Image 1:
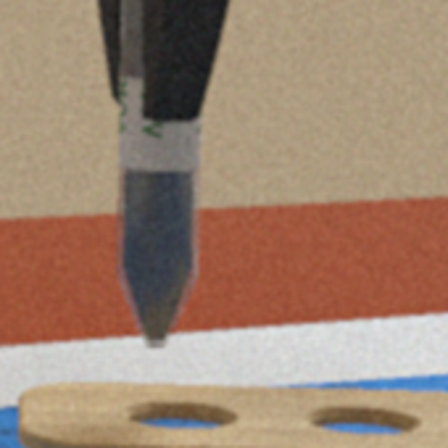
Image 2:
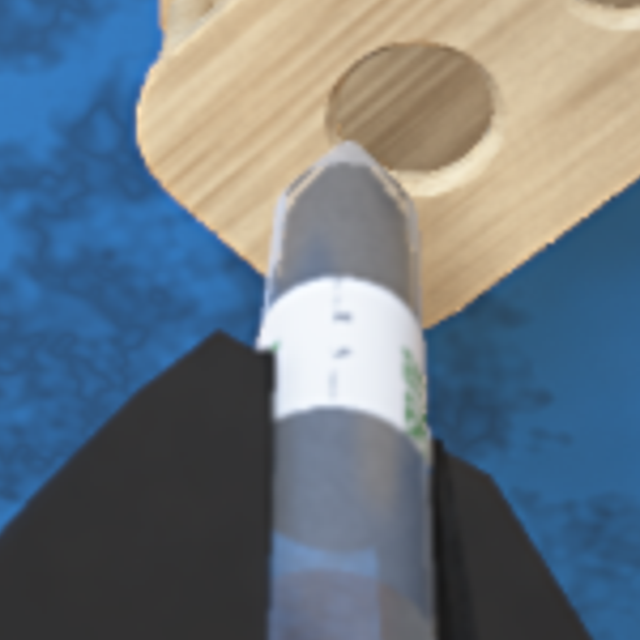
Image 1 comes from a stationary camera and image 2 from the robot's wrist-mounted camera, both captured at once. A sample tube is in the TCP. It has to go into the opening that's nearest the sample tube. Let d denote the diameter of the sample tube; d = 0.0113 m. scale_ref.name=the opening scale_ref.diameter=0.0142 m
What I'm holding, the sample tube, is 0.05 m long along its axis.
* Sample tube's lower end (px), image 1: (155, 346)
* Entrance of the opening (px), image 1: (179, 414)
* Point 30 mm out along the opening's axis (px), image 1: (186, 198)
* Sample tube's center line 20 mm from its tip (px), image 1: (158, 202)
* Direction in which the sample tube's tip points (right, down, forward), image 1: [-0.02, 1.00, 0.03]
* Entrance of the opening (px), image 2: (415, 120)
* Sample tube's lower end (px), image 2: (348, 156)
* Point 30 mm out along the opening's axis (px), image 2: (439, 344)
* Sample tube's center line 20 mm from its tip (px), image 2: (343, 303)
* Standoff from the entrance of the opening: 8 mm
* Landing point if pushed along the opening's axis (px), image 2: (347, 104)
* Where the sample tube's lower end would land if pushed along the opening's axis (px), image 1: (153, 405)

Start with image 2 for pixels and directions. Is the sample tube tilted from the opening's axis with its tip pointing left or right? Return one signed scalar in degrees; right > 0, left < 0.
2

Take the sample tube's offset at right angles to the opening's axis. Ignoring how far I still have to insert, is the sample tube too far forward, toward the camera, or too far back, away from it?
It's too far forward.

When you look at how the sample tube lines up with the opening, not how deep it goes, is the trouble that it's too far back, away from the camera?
No

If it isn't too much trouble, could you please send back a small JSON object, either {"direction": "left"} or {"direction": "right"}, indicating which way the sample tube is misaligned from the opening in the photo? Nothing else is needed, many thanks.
{"direction": "left"}

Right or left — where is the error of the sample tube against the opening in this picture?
Left

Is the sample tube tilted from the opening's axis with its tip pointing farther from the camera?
Yes

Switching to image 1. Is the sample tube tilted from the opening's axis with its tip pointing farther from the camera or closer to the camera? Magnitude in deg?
2° closer

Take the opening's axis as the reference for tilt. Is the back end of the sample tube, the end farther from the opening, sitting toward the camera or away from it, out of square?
Away from it
